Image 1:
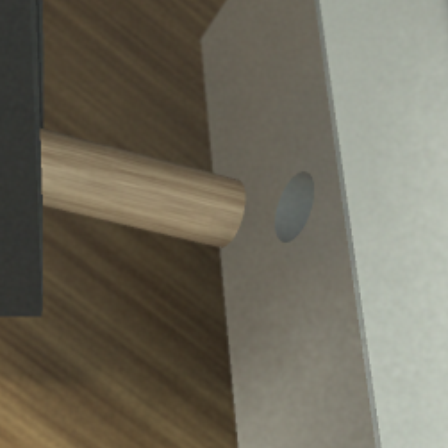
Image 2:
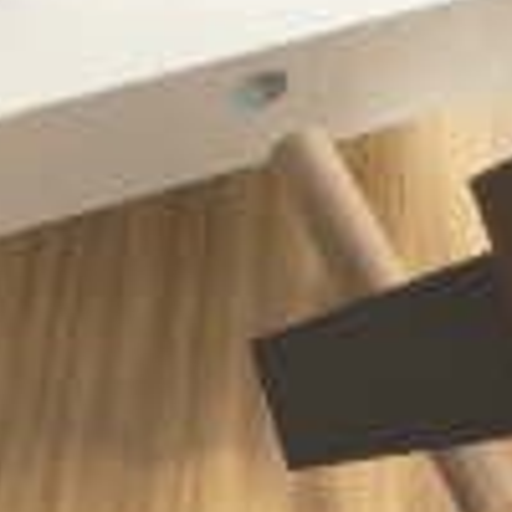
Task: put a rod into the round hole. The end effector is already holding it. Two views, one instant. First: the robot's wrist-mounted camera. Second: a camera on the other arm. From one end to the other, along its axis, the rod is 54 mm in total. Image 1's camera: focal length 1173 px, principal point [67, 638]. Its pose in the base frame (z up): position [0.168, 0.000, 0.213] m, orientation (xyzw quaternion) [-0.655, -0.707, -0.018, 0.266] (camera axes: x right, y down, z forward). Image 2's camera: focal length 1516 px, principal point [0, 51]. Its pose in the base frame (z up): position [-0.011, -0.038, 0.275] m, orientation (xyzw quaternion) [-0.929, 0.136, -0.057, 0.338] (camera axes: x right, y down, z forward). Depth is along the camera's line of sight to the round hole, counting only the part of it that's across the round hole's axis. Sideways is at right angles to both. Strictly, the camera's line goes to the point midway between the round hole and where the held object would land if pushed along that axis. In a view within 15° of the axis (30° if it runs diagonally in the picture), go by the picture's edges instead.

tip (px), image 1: [228, 213]
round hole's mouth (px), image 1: [294, 207]
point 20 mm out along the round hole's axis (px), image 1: [156, 166]
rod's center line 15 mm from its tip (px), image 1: [120, 186]
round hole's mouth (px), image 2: [258, 92]
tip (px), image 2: [296, 146]
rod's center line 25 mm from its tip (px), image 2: [384, 302]
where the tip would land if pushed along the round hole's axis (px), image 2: [269, 98]
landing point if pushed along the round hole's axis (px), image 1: [286, 230]
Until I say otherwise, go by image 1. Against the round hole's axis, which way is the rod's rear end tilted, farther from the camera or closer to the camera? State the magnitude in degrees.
2 degrees farther
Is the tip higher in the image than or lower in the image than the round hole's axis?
lower
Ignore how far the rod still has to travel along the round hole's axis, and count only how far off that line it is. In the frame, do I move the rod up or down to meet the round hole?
up
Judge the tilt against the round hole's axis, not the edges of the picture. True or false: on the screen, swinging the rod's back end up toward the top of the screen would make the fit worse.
False
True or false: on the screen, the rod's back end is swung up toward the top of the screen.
False
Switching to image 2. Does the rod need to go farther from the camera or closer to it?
Closer to the camera, by 2.8 mm.
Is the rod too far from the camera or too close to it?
Too far from the camera, by 2.8 mm.
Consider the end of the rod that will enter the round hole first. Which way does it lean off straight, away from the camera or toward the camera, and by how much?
Toward the camera, 2°
